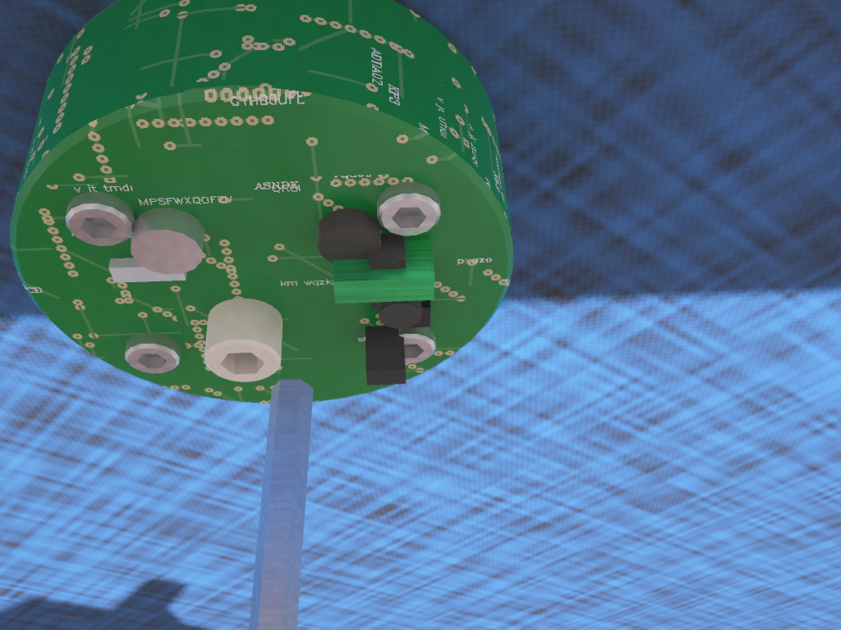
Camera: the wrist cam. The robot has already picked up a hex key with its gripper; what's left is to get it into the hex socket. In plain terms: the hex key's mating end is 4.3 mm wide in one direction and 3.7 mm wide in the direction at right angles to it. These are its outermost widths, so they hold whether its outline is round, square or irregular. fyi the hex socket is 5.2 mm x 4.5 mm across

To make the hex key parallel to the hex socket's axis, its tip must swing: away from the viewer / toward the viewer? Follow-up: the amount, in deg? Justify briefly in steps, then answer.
If it were straight, the hex key would be seen about 58° from end-on
It's seen about 62° from end-on
Its rear end leans 62 - 58 = 4° away from the viewer, so its tip points toward the viewer
So: away, 4°
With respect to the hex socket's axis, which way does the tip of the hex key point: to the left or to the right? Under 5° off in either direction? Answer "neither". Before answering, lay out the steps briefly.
Tip at (292, 386)
20 mm back along its center line: (277, 577)
If it were straight, that would be at (286, 573)
The difference has a component of 9.1 px to the left
At about 11.01 px/mm, that's 9.1 / 11.01 = 0.8 mm
Its rear end leans asin(0.8 / 20) = 2° that way, so its tip points to the right
So: neither
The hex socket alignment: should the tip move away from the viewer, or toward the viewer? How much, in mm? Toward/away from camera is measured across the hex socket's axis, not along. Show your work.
Tip at (292, 386), hex socket at (242, 363)
Gap along the axis ≈ 8.5 mm
Pushed straight in, it lands at (294, 319)
Its miss has a component of 46.2 px toward the viewer
Scale that way ≈ 5.02 px/mm
Offset = 46.2 / 5.02 = 9.2 mm
So: away, 9.2 mm
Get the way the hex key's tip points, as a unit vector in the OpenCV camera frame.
[0.00, -0.84, 0.54]
